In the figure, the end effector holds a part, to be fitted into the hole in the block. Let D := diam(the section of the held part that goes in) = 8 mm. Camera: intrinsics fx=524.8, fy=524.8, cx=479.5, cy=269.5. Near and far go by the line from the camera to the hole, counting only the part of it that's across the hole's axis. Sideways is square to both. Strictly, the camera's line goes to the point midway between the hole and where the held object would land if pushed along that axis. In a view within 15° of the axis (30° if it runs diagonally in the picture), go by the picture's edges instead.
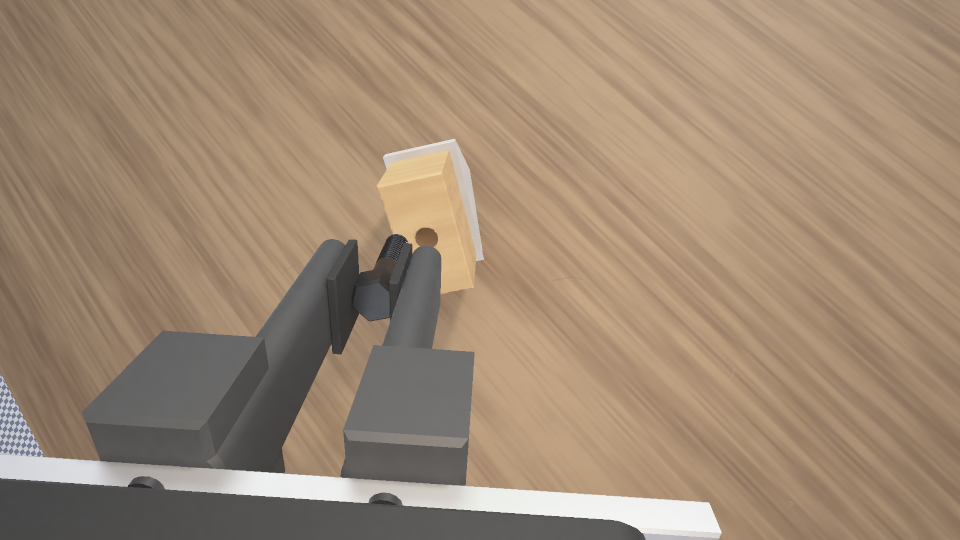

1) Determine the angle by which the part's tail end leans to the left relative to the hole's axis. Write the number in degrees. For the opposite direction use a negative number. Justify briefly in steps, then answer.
Tip at (397, 244)
30 mm back along its center line: (379, 288)
If it were straight, that would be at (379, 288)
The difference has a component of 0.0 px to the left
At about 3.55 px/mm, that's 0.0 / 3.55 = 0.0 mm
Its tail end leans asin(0.0 / 30) = 0° that way
Answer: 0
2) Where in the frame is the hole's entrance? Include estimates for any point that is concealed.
(426, 239)
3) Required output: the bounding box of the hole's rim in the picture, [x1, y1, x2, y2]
[414, 228, 437, 249]
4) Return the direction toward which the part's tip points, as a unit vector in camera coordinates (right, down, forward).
[0.03, -0.47, 0.88]
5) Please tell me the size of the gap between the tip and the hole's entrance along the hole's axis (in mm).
13.6
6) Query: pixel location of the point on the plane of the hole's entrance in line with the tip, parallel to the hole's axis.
(403, 228)
